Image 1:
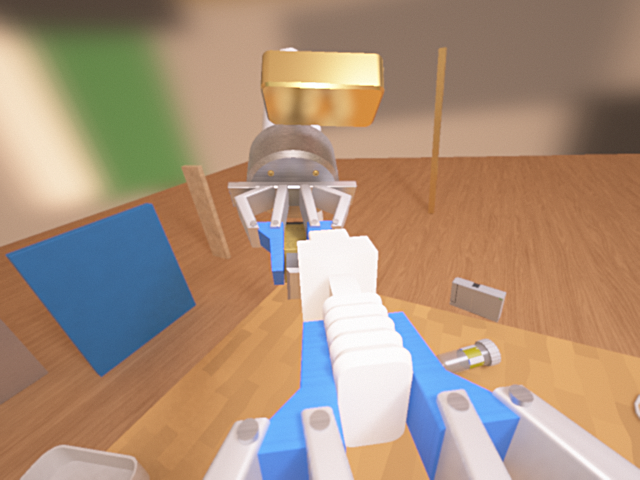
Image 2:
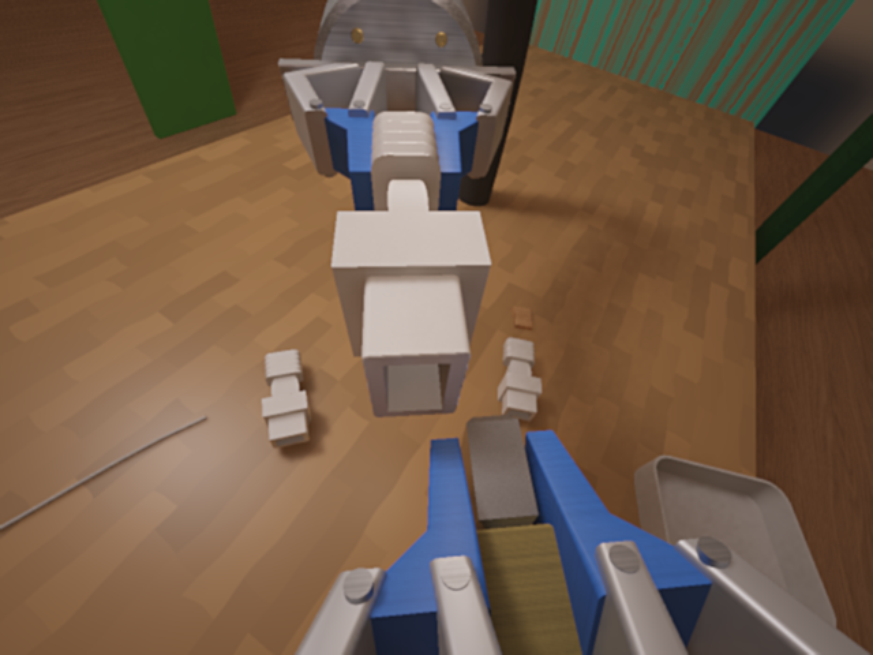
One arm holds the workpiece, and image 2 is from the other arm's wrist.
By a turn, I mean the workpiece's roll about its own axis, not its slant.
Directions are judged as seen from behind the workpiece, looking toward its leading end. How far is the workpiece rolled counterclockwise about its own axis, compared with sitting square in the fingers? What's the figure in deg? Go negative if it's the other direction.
0
